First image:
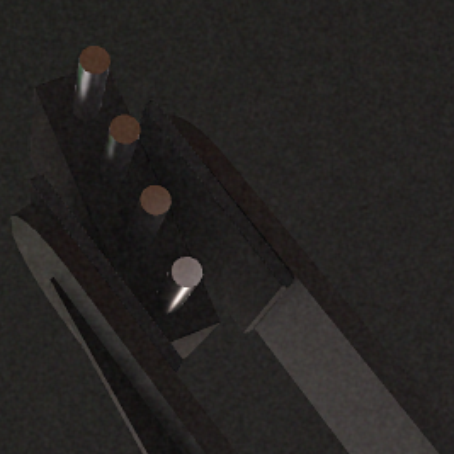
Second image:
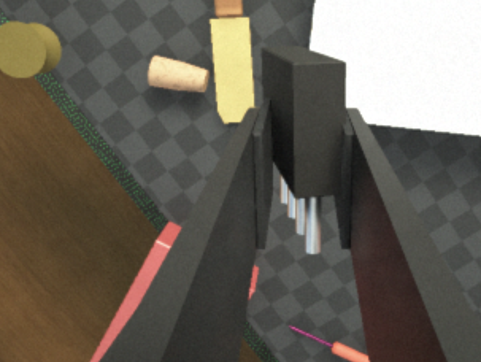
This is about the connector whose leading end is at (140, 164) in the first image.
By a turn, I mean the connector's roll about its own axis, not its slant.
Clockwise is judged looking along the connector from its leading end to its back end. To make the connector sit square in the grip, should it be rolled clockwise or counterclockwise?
Counterclockwise

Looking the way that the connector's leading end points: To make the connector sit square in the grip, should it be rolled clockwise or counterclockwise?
Clockwise

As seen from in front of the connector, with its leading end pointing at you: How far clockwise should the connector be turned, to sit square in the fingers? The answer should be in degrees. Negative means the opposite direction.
-14
